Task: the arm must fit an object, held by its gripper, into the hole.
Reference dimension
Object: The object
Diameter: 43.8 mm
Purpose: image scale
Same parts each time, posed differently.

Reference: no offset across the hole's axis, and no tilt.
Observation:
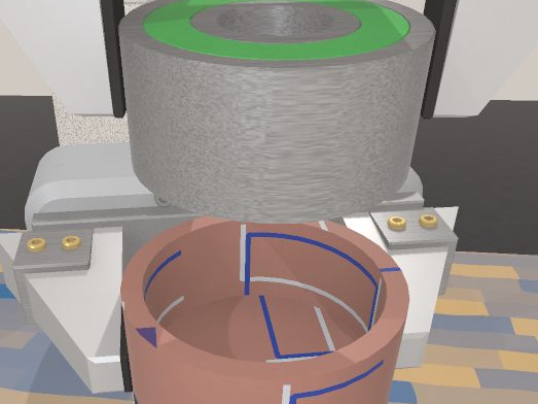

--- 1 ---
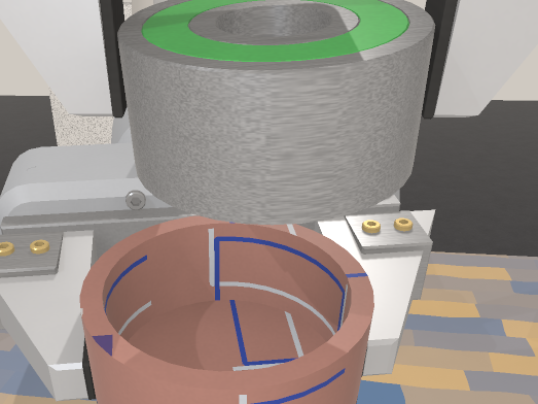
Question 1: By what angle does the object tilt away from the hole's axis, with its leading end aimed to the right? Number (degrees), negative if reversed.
2
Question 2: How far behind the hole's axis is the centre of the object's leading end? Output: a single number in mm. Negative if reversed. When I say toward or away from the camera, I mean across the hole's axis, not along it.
2.8
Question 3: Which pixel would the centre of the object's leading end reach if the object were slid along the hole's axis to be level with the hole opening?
[266, 277]

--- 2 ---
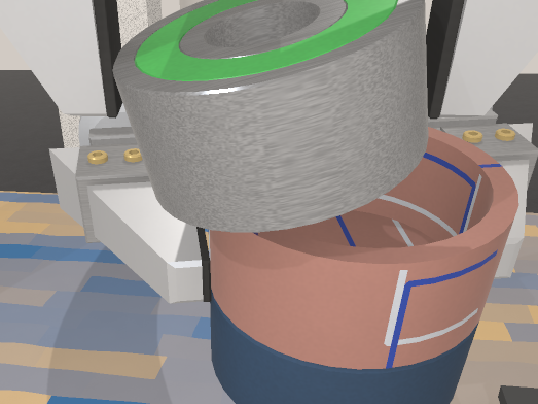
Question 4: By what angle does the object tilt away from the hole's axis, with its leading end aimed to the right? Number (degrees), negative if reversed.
13
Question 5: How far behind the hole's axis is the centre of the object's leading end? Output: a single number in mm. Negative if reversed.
-7.2
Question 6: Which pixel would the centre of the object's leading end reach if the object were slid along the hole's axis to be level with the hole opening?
[282, 189]

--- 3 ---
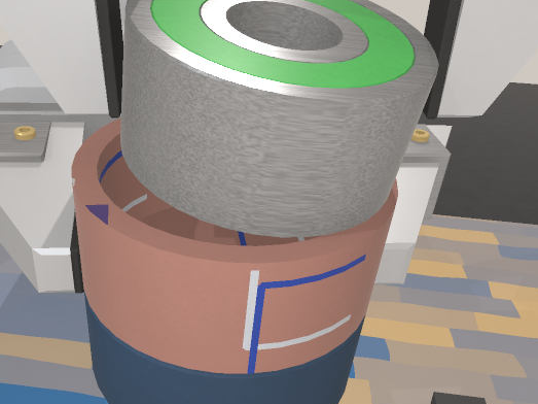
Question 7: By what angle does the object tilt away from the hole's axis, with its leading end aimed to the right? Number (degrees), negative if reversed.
-5
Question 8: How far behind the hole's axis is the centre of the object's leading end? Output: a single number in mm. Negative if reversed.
0.9
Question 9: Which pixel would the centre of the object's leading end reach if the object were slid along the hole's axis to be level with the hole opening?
[256, 166]
